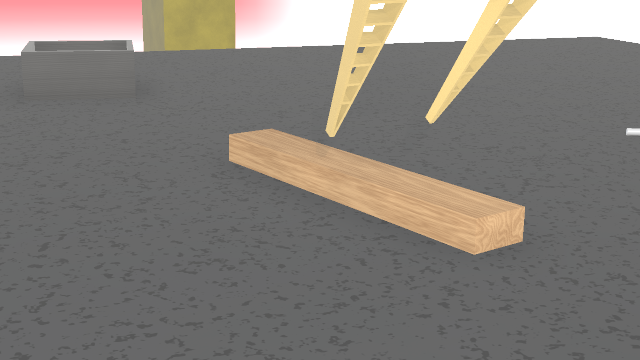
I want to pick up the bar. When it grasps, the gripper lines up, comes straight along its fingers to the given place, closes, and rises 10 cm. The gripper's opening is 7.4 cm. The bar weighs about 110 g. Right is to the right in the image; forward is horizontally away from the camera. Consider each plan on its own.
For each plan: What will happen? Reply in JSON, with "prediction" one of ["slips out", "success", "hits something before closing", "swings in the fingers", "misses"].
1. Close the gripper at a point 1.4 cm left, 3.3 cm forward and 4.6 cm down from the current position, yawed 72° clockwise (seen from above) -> {"prediction": "hits something before closing"}
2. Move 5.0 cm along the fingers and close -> {"prediction": "success"}
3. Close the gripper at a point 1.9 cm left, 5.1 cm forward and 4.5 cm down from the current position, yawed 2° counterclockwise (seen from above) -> {"prediction": "success"}
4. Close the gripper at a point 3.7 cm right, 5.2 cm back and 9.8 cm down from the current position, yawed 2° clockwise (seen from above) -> {"prediction": "hits something before closing"}
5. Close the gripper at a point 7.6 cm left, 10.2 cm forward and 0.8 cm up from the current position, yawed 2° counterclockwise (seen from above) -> {"prediction": "misses"}
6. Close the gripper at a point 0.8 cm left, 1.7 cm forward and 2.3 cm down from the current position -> {"prediction": "misses"}
